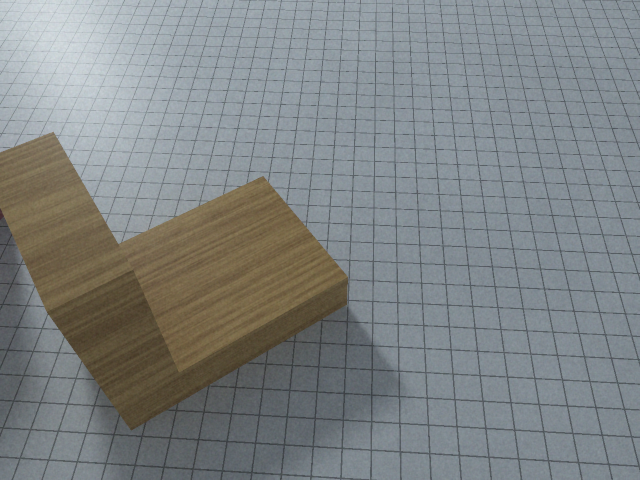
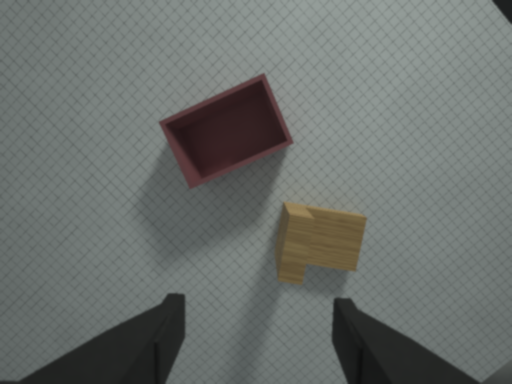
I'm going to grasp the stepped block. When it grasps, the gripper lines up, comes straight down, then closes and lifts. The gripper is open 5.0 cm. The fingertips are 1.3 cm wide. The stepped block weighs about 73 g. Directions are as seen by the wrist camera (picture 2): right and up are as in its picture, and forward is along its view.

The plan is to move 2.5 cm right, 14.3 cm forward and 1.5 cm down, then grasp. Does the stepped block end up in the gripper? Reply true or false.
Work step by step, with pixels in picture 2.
Open fingertips: (256, 260) and (316, 262)
Their height above the table: 5.0 cm
Way in: clear.
The fingers overlap it by 1.8 cm from their tips.
Width at the pads: 2.1 cm
Once gripped, the pads press on it head-on.
Weight: about 73 g
Center of mass: (308, 237), 2.4 cm horizontally from the middle of where it's gripped
The pads can hold that.
Answer: true
